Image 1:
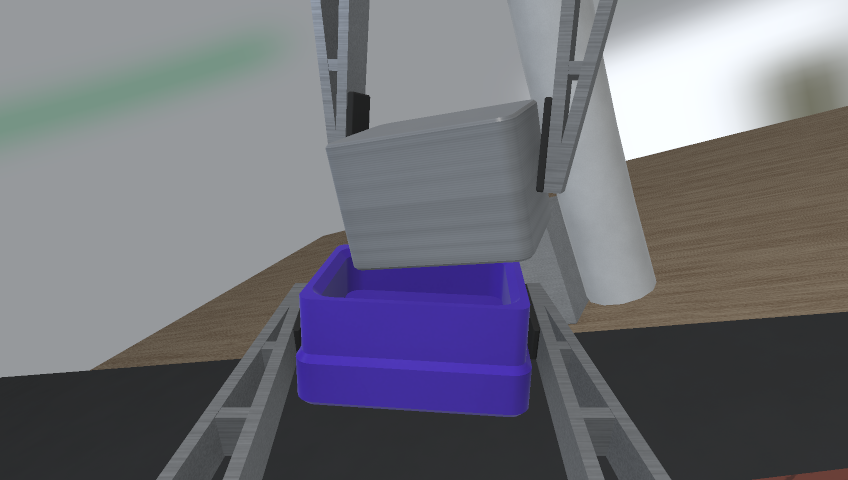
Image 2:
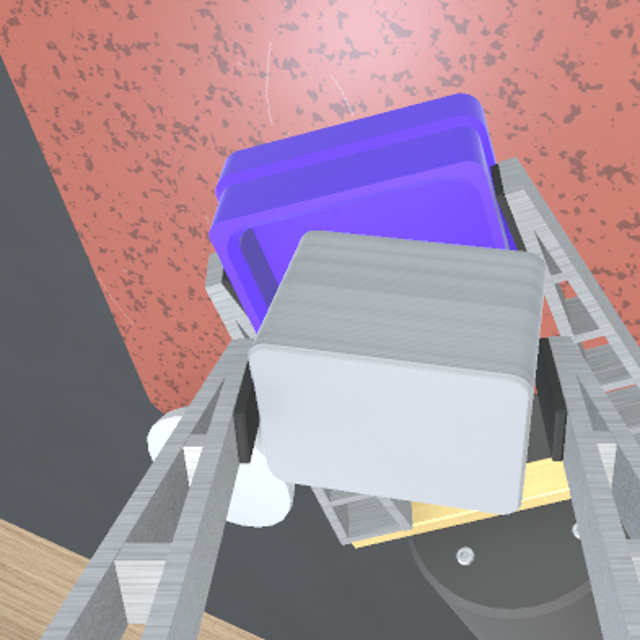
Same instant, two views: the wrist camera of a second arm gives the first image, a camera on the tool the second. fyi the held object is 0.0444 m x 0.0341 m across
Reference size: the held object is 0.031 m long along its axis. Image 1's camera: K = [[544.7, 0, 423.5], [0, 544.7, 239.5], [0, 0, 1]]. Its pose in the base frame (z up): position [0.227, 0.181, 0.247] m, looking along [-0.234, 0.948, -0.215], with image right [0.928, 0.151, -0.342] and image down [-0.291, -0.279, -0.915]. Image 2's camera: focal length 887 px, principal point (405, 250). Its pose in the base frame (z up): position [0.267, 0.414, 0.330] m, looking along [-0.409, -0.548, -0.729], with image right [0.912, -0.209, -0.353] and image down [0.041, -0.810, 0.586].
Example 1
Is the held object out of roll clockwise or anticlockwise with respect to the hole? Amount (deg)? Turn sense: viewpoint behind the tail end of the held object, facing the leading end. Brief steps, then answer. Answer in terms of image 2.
Across its leading end, its midline runs from (311, 297) to (537, 323)
Matched to the hole, that would run from (317, 319) to (535, 300)
So it's rolled about 15° clockwise
Answer: 15° clockwise
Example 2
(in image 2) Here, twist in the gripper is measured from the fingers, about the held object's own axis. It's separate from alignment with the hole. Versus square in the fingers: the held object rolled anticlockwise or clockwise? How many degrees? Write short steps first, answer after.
Across its leading end, its midline runs from (311, 297) to (537, 323)
Square in the fingers, that would run from (311, 296) to (537, 324)
So it's rolled about 0°
Answer: 0°
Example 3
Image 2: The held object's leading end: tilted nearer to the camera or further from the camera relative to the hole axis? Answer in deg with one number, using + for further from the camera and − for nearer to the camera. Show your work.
If it were straight, the held object would be seen about 38° from end-on
It's seen about 43° from end-on
Its tail end leans 43 - 38 = 5° further from the camera, so its leading end points nearer to the camera
Answer: -5
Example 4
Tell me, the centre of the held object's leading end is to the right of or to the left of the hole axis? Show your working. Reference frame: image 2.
Leading end at (422, 310), hole at (373, 283)
Gap along the axis ≈ 9.2 mm
Pushed straight in, it lands at (421, 281)
Its miss has a component of 47.7 px to the right
Scale that way ≈ 5.09 px/mm
Offset = 47.7 / 5.09 = 9.4 mm
Answer: Right
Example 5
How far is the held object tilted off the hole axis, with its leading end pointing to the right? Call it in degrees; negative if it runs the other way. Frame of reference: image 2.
11
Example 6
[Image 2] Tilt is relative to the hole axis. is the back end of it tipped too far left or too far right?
left
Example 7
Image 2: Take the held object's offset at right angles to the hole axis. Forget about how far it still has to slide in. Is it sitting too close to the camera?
Yes
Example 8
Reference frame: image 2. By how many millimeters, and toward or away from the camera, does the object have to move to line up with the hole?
0.7 mm away from the camera.
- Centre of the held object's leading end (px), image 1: (456, 242)
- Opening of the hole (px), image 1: (420, 271)
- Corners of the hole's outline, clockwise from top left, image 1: (349, 248), (504, 254), (513, 302), (316, 293)
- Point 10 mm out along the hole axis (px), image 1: (421, 235)
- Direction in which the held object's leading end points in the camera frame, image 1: [0.19, 0.94, 0.28]
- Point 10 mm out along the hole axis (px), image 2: (371, 315)
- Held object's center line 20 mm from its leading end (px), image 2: (401, 387)
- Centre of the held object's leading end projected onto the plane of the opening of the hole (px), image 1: (455, 276)
